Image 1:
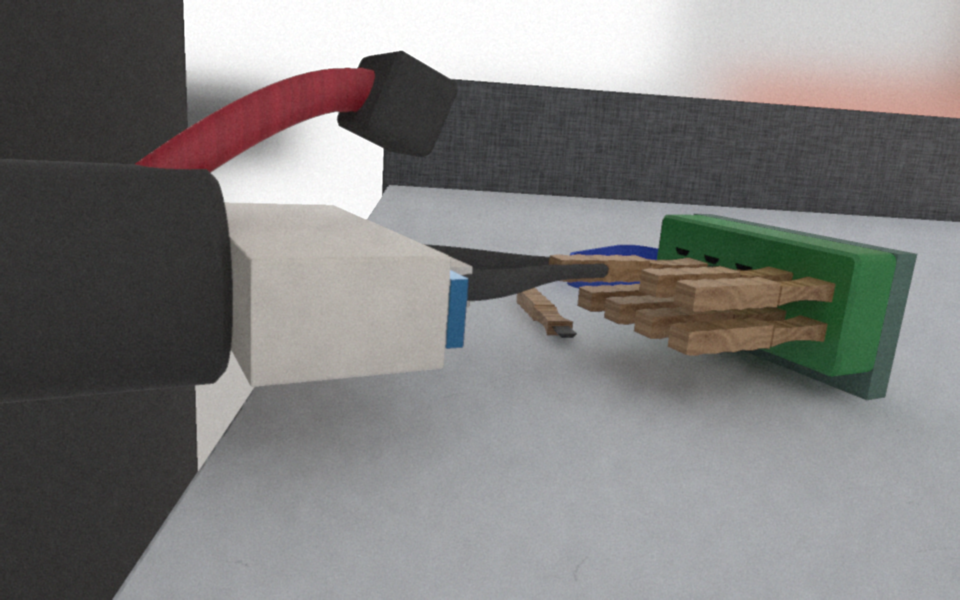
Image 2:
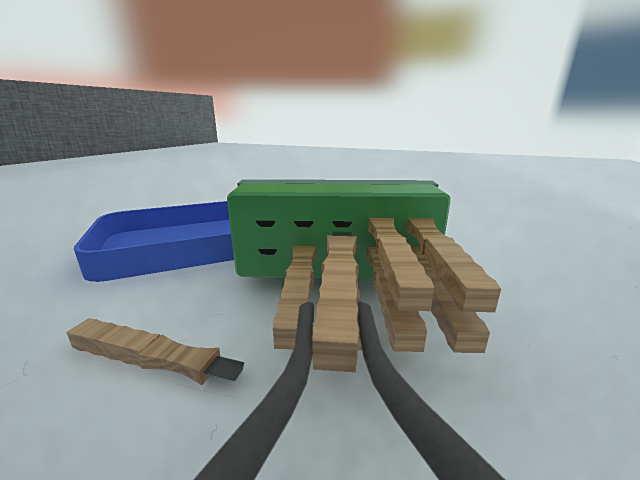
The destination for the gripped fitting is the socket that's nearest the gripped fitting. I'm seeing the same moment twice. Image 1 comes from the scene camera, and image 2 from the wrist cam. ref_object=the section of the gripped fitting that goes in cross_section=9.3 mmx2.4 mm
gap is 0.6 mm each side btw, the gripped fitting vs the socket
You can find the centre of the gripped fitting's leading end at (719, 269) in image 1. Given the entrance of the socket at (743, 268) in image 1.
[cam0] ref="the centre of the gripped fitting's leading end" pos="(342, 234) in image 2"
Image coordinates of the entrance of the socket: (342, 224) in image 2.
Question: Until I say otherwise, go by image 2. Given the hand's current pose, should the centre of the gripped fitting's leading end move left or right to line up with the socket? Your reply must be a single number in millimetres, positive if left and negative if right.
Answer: 0
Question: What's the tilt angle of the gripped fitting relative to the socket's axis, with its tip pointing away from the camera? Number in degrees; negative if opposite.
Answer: 1.3
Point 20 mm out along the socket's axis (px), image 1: (709, 269)
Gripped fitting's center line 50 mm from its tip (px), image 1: (623, 268)
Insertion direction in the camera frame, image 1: [0.90, -0.05, 0.44]
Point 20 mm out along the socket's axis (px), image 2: (343, 238)
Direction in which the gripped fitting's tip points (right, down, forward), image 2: [0.09, -0.36, 0.93]
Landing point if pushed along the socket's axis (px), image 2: (341, 224)
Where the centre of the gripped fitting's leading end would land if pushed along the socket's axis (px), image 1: (742, 268)
